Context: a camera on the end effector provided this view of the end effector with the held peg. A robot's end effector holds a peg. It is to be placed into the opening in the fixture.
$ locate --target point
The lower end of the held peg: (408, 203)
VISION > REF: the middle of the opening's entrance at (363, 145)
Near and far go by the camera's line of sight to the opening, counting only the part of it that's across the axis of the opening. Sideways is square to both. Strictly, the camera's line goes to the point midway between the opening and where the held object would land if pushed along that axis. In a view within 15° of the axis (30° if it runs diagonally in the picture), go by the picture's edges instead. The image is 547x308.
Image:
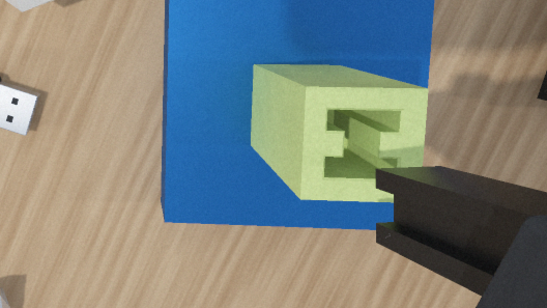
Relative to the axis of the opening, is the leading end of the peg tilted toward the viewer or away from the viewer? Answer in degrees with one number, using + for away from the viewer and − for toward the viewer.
-7
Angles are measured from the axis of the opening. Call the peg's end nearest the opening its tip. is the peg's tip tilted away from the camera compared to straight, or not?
no
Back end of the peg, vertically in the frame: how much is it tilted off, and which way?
12°, up
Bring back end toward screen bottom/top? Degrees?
Toward screen bottom, 12°
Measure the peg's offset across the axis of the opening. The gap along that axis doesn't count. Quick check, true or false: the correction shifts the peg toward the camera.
True
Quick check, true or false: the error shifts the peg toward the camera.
False
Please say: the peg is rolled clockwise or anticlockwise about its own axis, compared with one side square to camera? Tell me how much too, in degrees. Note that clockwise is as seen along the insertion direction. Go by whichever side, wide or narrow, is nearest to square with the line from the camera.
20 degrees anticlockwise
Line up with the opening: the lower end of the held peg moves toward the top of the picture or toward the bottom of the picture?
up
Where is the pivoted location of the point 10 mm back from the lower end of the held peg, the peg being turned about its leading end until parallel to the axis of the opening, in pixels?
(449, 232)
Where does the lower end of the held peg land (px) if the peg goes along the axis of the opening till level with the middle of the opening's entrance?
(380, 184)
